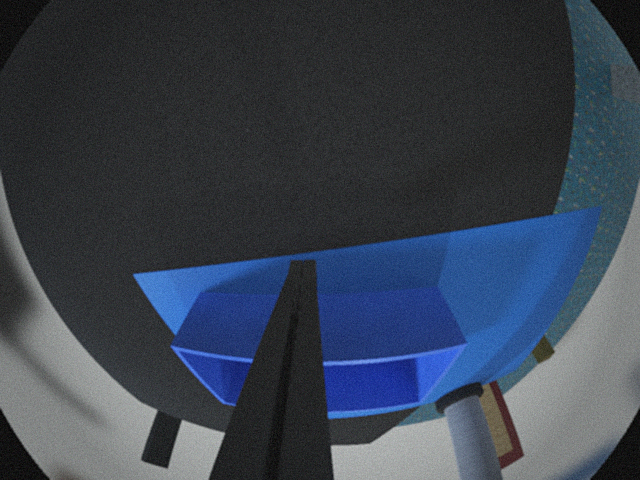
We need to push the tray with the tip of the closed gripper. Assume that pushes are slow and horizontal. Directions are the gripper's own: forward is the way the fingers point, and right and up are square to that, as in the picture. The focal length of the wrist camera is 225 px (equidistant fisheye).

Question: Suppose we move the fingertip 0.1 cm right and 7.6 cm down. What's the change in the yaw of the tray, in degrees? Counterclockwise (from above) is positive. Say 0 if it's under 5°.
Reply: 0

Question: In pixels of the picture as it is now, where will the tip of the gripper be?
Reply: (314, 360)

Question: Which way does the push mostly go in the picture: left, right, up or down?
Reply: down

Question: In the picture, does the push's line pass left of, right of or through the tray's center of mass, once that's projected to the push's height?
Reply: Through it

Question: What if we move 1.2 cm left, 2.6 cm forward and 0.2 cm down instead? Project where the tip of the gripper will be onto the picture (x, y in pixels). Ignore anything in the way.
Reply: (287, 246)

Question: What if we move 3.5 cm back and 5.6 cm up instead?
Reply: (274, 152)

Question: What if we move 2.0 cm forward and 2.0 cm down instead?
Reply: (309, 279)

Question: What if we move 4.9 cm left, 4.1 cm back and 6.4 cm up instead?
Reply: (92, 160)

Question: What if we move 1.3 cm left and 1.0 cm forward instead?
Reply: (279, 260)
